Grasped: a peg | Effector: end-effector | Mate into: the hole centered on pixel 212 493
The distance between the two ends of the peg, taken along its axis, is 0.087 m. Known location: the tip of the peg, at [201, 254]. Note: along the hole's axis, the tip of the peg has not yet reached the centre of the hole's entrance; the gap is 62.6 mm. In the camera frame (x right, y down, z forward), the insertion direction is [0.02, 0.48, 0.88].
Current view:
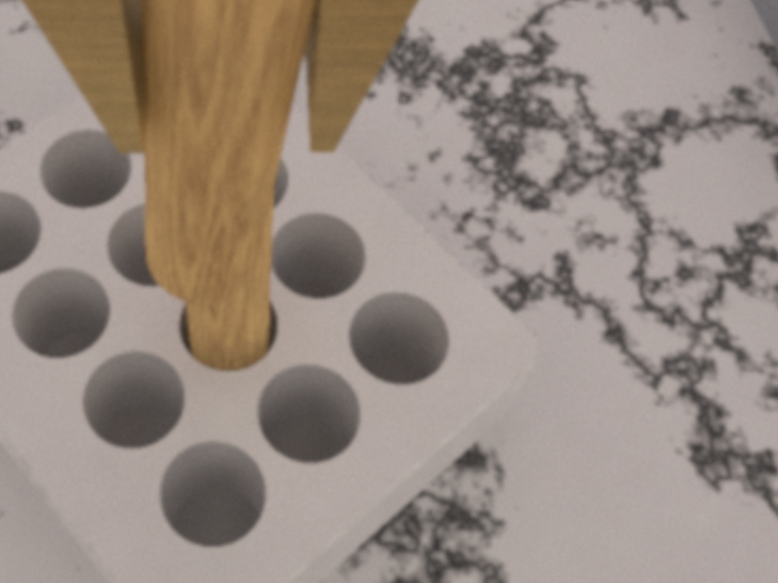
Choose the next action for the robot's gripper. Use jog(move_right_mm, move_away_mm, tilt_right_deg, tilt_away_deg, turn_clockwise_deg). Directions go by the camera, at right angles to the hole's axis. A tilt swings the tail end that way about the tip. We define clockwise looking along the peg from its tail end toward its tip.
jog(-1.6, -17.0, -4, 5, 0)
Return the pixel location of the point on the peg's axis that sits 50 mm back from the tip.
[221, 66]
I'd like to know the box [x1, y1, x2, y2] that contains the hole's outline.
[159, 441, 266, 547]
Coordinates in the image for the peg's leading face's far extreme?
[198, 213]
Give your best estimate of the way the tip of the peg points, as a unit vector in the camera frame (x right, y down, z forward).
[-0.06, 0.41, 0.91]
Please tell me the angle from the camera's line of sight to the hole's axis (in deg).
15°
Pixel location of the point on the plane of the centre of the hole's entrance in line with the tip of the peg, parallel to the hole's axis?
[213, 402]
